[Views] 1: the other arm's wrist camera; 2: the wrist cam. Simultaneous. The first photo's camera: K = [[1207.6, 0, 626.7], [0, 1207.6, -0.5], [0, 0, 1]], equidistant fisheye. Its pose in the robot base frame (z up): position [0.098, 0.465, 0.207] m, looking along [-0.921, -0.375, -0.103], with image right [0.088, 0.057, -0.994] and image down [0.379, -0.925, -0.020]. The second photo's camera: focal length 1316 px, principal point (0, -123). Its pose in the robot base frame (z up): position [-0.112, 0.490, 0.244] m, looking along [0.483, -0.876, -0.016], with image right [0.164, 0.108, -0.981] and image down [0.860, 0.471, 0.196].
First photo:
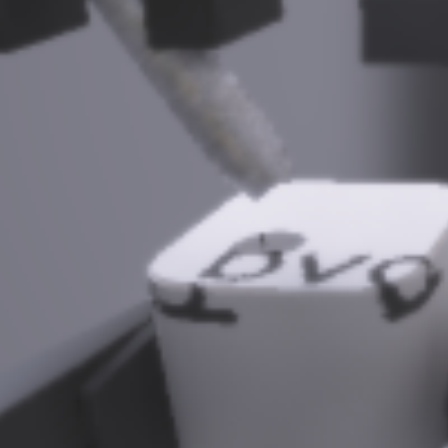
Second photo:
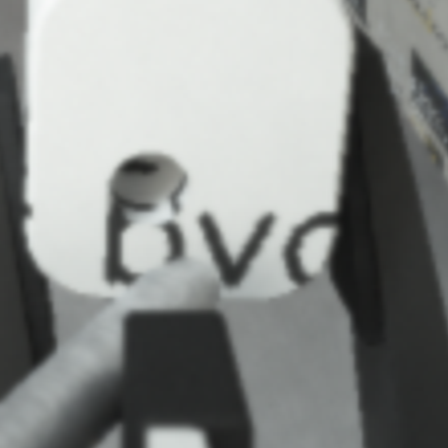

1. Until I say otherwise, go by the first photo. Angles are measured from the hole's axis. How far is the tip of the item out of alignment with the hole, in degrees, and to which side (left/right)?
32 degrees, right
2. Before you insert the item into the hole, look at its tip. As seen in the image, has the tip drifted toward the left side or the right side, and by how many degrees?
The right side, 32 degrees
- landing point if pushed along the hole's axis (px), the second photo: (184, 236)
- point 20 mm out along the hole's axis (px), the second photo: (171, 301)
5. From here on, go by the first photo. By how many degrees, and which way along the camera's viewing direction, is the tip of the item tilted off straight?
16° toward the camera
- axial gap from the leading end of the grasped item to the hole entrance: 8.6 mm
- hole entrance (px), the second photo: (149, 188)
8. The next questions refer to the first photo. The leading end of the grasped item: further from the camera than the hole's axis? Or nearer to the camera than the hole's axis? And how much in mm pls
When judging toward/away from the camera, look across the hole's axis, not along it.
nearer, 6.6 mm
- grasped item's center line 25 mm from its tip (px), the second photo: (53, 421)
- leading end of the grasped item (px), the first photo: (274, 186)
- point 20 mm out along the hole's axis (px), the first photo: (250, 71)
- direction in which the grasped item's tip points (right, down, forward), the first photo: [0.61, 0.79, 0.07]
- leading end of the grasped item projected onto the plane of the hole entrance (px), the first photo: (284, 261)
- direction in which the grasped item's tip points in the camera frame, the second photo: [0.58, -0.22, 0.78]
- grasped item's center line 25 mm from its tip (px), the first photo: (134, 1)
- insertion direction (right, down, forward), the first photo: [0.04, 0.99, 0.15]
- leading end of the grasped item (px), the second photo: (194, 283)
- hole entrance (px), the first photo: (270, 243)
